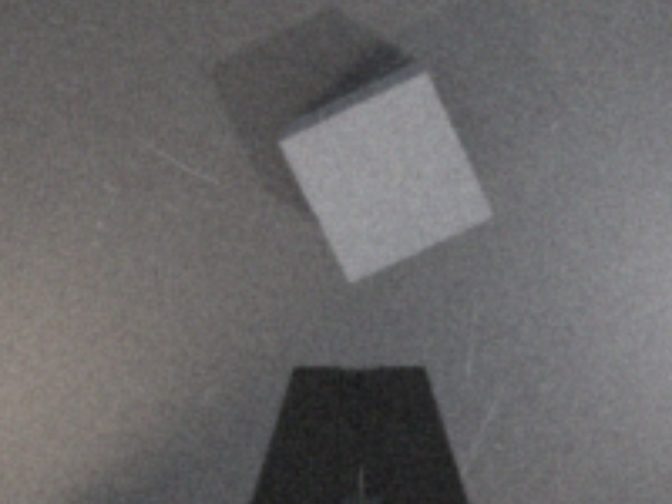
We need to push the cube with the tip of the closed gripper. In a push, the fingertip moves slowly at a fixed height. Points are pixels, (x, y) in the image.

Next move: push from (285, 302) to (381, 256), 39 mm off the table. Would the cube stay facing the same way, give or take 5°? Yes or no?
No
